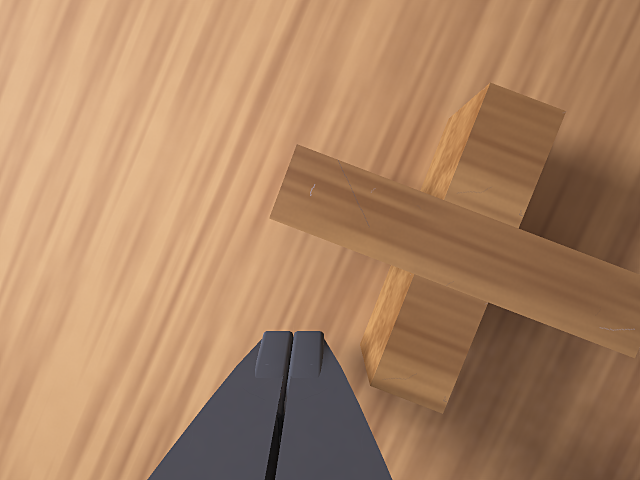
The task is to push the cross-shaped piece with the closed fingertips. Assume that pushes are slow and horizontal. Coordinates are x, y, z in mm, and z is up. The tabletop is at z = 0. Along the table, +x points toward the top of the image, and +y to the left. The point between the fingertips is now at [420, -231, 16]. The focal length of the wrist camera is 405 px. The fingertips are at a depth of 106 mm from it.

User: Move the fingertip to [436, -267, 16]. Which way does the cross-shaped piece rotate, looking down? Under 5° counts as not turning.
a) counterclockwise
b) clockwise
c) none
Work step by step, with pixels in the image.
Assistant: The push goes from [294, 344] to [433, 283].
In the image, it goes mostly right.
The center of mass is at [446, 247].
The push's line passes below the center of mass.
Pushing right, below the center of mass, turns it counterclockwise.
Answer: a

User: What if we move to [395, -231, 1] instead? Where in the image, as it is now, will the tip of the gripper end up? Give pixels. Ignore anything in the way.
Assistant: [298, 411]

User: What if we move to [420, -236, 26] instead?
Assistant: [309, 357]

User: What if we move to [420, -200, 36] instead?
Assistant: [140, 371]

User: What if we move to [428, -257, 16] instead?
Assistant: [392, 314]
